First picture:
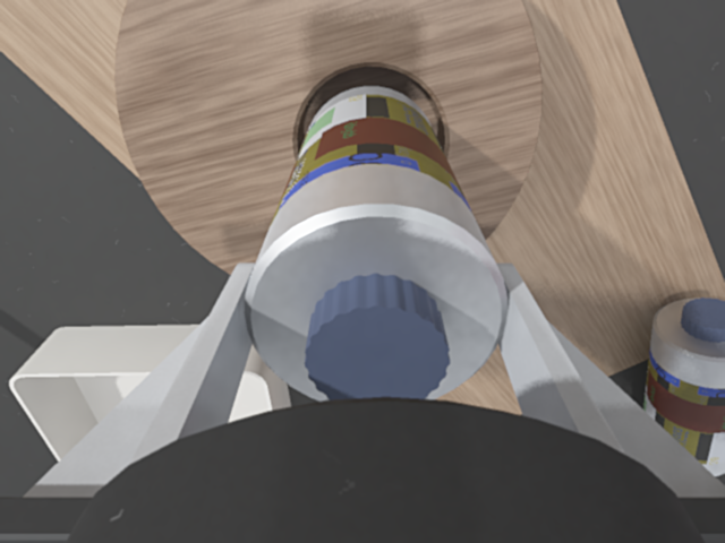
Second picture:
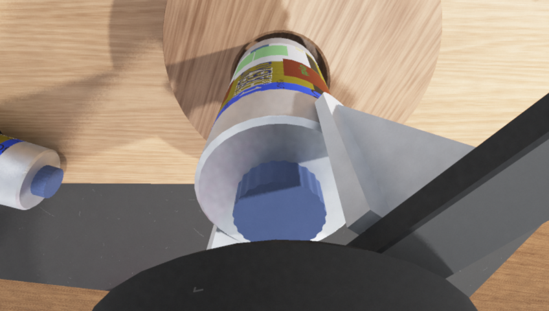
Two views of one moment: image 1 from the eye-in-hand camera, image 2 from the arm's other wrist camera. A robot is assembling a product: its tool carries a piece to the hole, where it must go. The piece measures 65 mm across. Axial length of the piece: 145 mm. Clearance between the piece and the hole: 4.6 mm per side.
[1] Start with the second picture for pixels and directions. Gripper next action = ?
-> It's lined up and straight, so push it straight in.
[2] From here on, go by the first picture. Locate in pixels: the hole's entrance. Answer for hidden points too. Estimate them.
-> (371, 147)
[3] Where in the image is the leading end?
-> (370, 154)
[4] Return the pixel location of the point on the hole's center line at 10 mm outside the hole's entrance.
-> (371, 154)
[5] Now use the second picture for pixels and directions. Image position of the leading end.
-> (277, 82)
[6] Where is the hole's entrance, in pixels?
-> (280, 84)
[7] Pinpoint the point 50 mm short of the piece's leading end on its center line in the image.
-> (277, 108)
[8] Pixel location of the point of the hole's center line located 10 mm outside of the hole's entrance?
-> (280, 88)
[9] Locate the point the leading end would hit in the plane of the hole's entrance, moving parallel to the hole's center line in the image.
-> (277, 81)
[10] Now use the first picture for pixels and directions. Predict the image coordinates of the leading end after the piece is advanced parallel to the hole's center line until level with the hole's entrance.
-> (370, 153)
